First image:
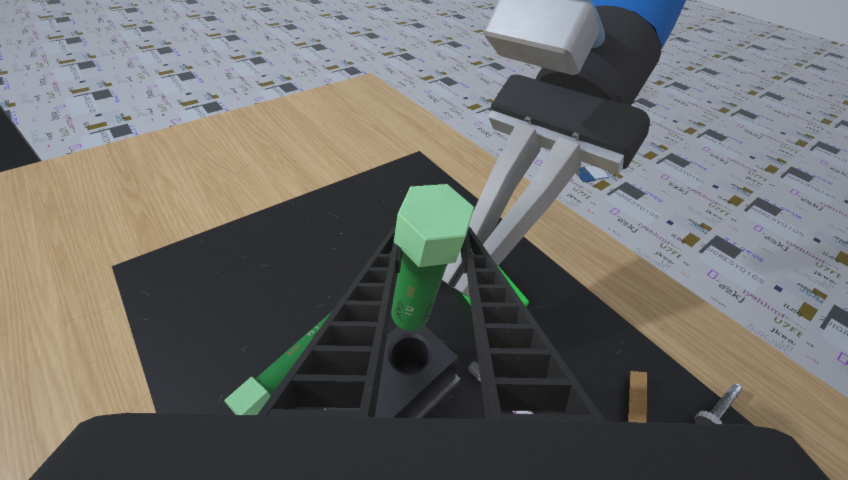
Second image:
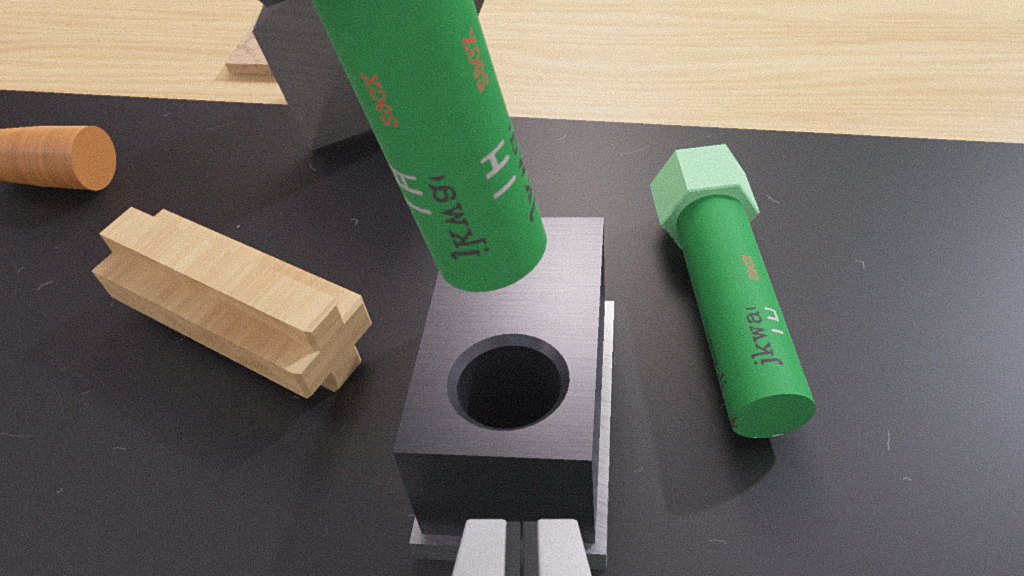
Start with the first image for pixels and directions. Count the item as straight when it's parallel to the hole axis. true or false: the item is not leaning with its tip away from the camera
false
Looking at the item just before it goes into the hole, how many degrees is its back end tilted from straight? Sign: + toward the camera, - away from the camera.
+5°
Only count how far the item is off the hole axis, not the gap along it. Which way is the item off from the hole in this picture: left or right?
right
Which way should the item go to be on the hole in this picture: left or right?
left
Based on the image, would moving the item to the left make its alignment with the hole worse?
No
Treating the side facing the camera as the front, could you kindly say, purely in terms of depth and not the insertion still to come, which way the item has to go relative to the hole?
Toward the front
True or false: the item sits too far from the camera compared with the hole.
True
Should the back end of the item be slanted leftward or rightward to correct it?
It should be slanted leftward.
